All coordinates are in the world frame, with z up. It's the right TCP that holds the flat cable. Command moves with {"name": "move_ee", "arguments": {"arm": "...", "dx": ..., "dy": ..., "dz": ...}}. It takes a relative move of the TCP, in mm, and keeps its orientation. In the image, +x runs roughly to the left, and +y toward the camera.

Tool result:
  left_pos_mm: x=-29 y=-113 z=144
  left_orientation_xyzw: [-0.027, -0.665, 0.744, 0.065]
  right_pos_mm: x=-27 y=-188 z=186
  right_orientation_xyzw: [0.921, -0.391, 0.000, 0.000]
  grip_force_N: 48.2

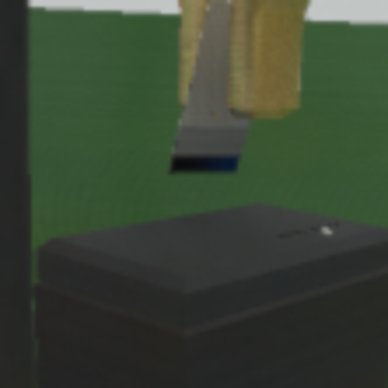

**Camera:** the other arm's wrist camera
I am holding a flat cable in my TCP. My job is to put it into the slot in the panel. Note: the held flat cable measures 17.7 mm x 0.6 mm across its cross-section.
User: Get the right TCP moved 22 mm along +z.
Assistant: {"name": "move_ee", "arguments": {"arm": "right", "dx": 0, "dy": 0, "dz": 22}}
